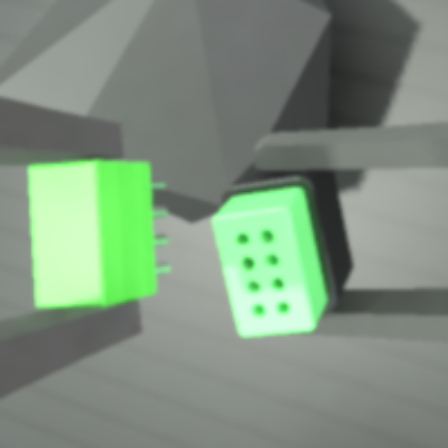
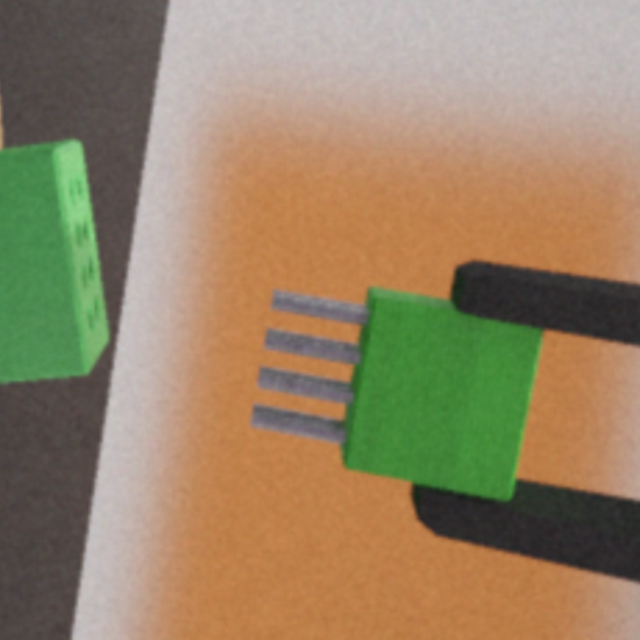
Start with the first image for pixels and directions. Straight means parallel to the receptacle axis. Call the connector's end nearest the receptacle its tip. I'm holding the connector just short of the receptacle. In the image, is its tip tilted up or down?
Down
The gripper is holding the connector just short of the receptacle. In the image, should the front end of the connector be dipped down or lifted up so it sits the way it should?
up
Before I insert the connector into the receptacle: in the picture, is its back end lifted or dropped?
Lifted
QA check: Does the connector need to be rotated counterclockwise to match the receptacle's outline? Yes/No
Yes
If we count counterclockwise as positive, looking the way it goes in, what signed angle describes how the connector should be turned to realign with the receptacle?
5°
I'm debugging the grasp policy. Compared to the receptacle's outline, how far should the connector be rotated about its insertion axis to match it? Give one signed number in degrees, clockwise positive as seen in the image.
-5°
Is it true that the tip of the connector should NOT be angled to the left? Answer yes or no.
no
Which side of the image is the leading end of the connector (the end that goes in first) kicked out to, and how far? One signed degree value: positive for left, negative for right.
-3°
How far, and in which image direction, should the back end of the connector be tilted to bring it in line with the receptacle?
3° to the right
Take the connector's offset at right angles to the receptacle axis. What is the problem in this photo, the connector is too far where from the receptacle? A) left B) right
A
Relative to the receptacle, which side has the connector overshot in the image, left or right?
Left
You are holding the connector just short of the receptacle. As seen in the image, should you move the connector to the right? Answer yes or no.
Yes
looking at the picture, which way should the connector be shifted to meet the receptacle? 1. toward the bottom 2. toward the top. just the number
1
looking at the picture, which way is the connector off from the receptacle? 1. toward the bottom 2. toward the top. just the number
2
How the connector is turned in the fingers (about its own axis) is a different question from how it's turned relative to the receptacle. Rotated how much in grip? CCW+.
-3°
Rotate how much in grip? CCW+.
+3°
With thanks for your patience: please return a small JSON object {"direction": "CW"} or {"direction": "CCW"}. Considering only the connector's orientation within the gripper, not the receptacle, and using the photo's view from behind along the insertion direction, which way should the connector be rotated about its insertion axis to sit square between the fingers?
{"direction": "CCW"}
